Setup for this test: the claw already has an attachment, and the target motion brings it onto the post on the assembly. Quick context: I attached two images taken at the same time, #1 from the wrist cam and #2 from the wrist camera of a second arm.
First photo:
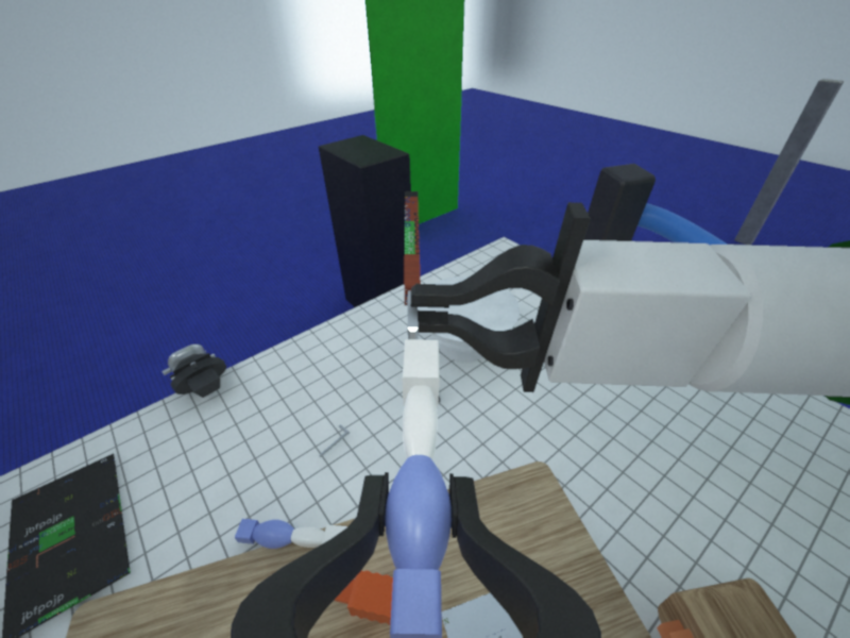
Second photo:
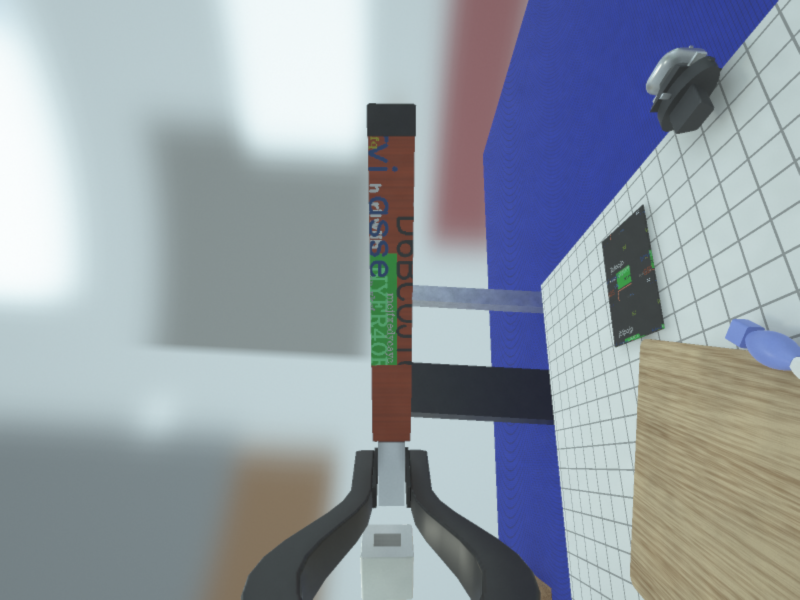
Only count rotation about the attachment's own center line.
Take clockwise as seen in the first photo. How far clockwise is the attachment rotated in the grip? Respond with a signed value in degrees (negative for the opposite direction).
0
